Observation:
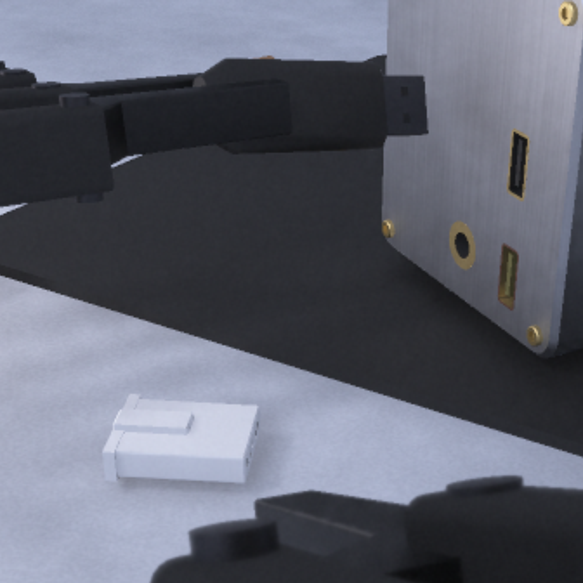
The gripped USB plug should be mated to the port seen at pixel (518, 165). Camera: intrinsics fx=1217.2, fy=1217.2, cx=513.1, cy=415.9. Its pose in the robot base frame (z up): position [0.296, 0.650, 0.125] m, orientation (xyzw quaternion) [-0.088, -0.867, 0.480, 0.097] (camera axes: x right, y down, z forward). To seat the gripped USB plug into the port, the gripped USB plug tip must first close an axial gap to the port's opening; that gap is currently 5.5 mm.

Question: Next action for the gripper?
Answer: Swing the gripped USB plug's back end 5.0° down in the image and 8.4° farther from the camera, pivoting on its tip. Turn it 21.4° clockwise, as seen from its back end. Shift the gripped USB plug 14.5 mm down in the image and 25.3 mm closer to the camera. Then push it straight in.
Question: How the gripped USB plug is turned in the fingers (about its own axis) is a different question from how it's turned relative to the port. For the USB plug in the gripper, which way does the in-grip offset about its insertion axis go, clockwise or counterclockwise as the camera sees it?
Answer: counterclockwise
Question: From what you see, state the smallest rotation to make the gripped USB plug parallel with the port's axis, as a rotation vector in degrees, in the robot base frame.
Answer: [-3, 7, -6]
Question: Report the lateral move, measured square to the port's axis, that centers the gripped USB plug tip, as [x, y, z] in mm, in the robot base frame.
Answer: [-10.1, 27.0, -3.9]
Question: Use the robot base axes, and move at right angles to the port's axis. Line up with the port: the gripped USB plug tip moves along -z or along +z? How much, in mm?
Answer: 3.9 mm -z
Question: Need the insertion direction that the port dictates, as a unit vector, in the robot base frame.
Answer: [-0.94, -0.35, 0.00]
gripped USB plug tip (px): (420, 105)
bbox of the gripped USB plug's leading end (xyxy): [411, 75, 429, 135]
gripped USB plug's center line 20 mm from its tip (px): (342, 106)
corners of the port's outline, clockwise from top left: (513, 131), (527, 139), (522, 198), (508, 190)
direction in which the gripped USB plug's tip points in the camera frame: [0.74, -0.17, 0.65]
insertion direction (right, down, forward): [0.82, -0.24, 0.52]
